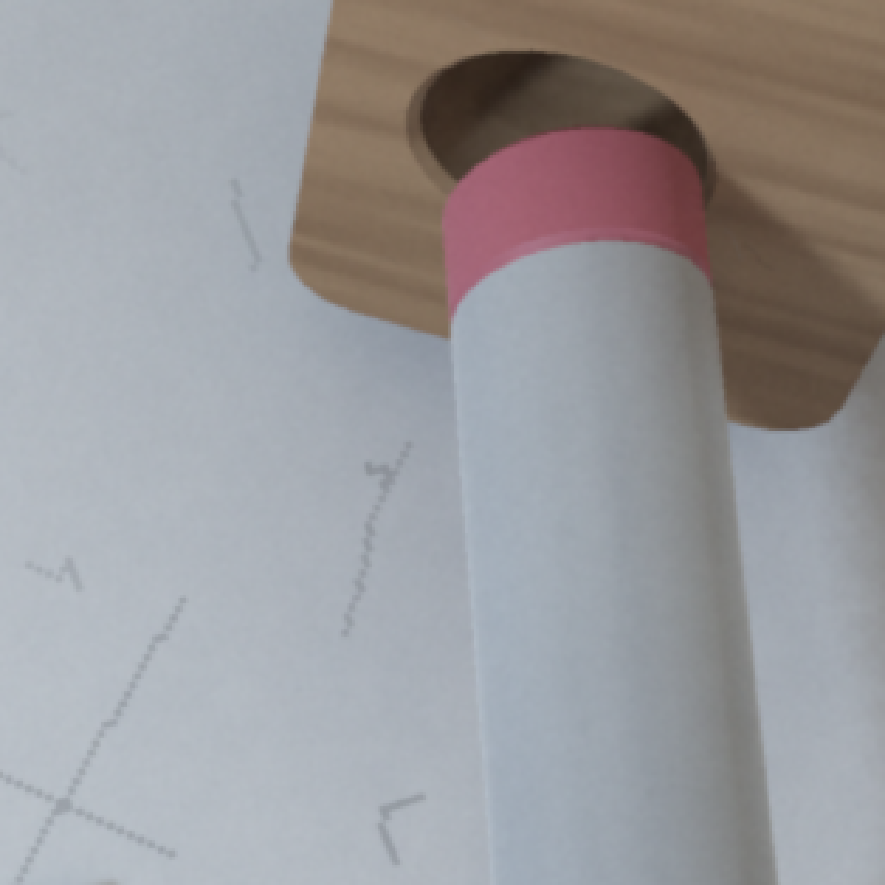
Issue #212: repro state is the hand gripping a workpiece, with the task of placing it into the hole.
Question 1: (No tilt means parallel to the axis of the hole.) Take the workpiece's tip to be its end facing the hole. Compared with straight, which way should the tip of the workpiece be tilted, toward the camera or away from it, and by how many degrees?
Toward the camera, 4.3°
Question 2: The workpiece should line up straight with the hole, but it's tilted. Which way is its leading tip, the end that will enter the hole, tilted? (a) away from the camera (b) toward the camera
a
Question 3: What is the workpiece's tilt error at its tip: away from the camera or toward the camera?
The tip is off by 4.3° away from the camera.
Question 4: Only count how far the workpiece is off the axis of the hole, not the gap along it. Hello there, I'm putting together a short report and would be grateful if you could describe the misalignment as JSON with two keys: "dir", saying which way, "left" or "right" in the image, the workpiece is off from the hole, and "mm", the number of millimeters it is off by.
{"dir": "right", "mm": 2}
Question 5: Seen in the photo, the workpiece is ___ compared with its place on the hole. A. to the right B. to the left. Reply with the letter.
A
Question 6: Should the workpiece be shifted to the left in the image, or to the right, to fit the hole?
It should be shifted to the left.
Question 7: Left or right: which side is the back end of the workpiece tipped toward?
Right
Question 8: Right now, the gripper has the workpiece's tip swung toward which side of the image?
Left
